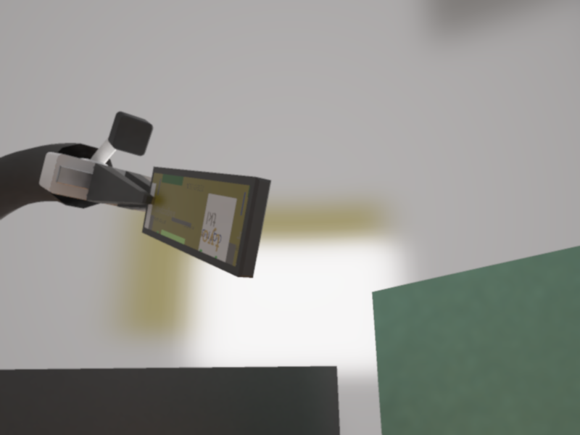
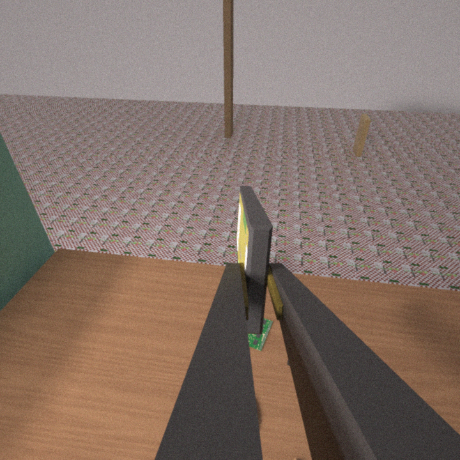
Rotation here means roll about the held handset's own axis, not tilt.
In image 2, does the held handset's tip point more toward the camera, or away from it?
Away
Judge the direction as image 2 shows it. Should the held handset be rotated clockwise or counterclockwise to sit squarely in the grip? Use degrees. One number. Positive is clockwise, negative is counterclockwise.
-3.5
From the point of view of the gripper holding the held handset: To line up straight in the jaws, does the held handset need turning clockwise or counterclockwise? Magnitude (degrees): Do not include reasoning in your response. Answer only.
Counterclockwise, 3.5°
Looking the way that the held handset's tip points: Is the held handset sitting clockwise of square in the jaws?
Yes
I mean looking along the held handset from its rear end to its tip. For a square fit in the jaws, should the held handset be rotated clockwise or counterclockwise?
Counterclockwise
